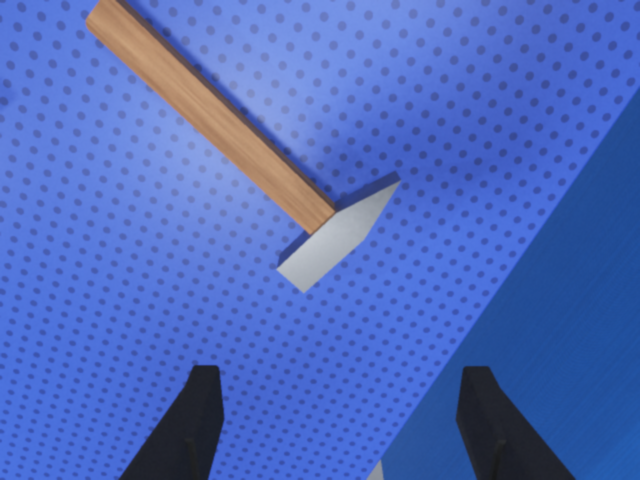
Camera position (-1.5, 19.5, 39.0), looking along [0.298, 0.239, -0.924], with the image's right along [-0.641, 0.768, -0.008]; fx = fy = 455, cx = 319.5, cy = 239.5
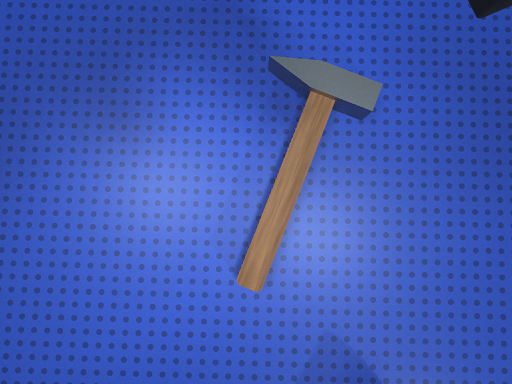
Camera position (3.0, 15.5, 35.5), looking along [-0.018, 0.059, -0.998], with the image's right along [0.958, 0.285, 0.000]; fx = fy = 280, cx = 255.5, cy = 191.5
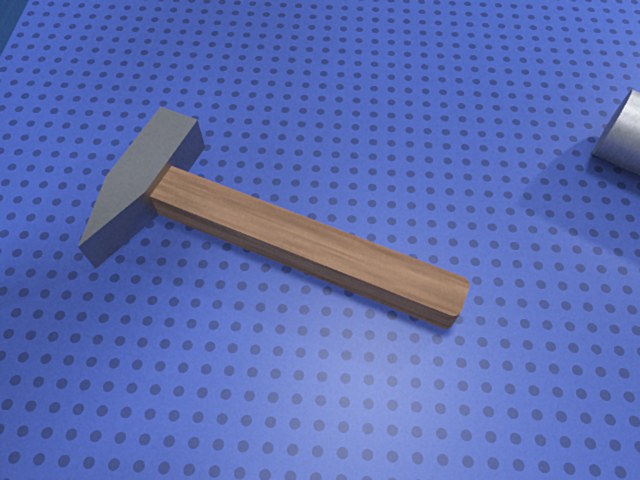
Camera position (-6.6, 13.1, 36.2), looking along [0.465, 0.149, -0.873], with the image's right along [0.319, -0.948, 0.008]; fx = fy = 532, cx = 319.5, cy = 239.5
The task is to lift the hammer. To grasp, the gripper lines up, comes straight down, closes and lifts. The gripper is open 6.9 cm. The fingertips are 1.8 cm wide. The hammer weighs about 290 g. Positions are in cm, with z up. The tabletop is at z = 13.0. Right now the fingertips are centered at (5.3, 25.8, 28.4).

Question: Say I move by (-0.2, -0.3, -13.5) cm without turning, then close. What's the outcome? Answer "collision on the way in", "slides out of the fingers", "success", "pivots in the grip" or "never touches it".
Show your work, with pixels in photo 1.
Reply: Open fingertips: (270, 222) and (392, 222)
Their height above the table: 1.9 cm
Way in: clear.
The fingers overlap it by 0.3 cm from their tips.
Width at the pads: 3.7 cm
Once gripped, the pads press on it about 5° from head-on.
Weight: about 290 g
Center of mass: (321, 224), 1.6 cm horizontally from the middle of where it's gripped
The pads can hold that.
Answer: success

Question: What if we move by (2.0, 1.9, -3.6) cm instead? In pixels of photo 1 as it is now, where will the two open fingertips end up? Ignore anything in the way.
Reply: (252, 386) and (430, 386)

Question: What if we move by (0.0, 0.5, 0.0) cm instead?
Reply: (237, 402) and (471, 403)

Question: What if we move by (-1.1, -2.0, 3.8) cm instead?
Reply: (131, 438) and (482, 440)
